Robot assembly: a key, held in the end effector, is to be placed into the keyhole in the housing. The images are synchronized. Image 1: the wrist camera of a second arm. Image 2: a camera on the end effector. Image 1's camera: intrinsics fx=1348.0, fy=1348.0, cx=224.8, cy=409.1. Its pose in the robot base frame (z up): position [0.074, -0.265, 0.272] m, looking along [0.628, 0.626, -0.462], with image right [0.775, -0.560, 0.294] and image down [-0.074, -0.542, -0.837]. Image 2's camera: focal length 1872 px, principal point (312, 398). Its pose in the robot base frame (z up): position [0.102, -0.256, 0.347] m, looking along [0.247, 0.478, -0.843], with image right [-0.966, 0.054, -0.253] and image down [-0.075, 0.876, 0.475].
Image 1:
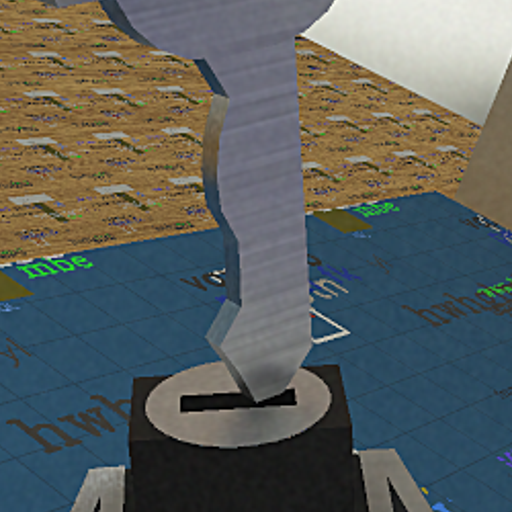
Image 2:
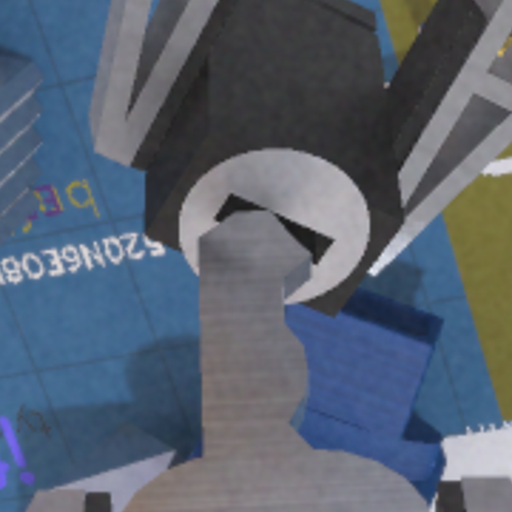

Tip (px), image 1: (262, 392)
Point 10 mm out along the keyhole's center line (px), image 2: (278, 312)
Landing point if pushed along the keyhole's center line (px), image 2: (253, 217)
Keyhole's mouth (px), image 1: (237, 400)
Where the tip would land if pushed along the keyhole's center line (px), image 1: (262, 400)
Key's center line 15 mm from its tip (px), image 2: (262, 353)
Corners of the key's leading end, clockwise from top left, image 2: (236, 211), (270, 210), (270, 233), (237, 234)
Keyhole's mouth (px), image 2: (274, 229)
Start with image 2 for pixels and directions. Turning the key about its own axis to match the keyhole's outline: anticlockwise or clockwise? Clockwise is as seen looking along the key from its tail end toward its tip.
Clockwise
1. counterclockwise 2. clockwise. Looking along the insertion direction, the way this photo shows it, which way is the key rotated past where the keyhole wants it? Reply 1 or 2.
1
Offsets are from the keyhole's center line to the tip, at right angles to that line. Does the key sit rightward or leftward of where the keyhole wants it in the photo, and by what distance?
Leftward, 1.5 mm
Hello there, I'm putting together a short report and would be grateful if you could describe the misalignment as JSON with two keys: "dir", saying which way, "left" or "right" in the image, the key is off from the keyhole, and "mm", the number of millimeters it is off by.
{"dir": "left", "mm": 1.5}
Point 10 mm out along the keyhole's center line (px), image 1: (229, 280)
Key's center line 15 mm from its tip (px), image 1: (247, 206)
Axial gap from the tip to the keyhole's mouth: 0.7 mm
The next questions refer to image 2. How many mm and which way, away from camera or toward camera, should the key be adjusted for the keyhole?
1.2 mm away from the camera.
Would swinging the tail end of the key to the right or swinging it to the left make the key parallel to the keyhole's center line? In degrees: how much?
1° left
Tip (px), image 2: (253, 222)
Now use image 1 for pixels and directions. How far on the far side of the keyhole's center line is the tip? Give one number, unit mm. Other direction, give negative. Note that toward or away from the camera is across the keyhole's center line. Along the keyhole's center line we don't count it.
-0.2
